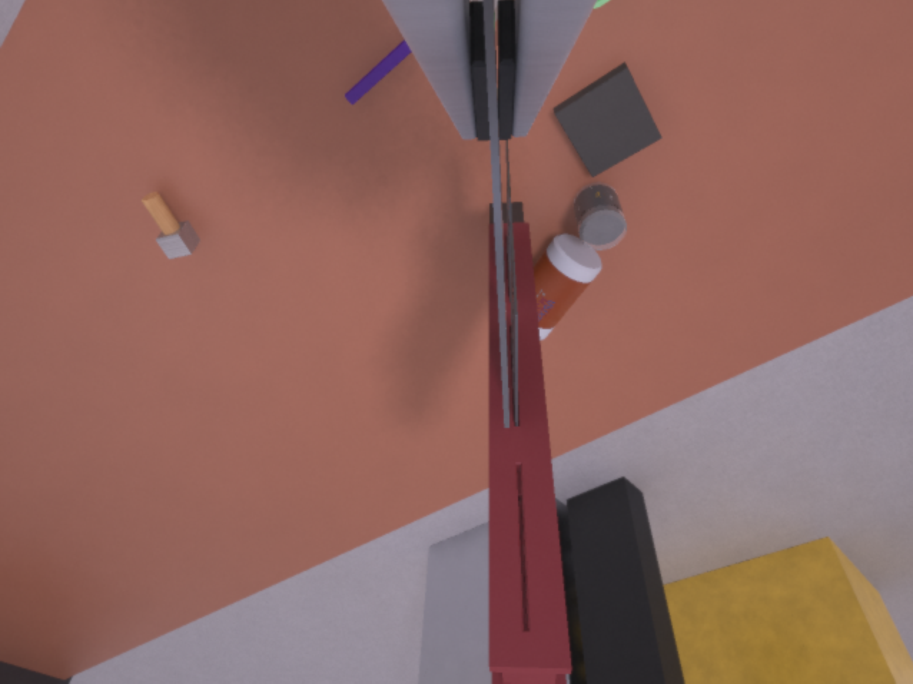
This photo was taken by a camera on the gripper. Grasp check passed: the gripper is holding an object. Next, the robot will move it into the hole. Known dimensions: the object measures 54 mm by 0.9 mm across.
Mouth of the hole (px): x=521, y=537
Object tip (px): x=503, y=319
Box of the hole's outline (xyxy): [516, 466, 528, 625]
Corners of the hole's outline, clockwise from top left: x=516, y=466, x=520, y=466, x=528, y=625, x=523, y=625
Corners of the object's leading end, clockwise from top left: x=499, y=244, x=503, y=244, x=509, y=421, x=504, y=422
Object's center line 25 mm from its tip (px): x=499, y=210
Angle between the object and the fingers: 42°
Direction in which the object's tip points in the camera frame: [0.10, 0.71, 0.69]
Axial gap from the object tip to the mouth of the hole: 90.7 mm
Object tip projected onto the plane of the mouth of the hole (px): x=508, y=547
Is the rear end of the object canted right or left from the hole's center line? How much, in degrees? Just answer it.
1° left
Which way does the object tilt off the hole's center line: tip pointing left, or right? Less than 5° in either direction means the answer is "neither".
neither
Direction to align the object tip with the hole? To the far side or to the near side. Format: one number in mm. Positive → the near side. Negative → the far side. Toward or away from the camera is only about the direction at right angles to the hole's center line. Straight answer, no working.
-3.3
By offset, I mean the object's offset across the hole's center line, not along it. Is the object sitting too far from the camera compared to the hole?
No
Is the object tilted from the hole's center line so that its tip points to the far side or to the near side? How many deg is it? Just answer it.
2° to the far side
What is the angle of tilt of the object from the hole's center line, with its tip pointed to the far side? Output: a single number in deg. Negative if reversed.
2
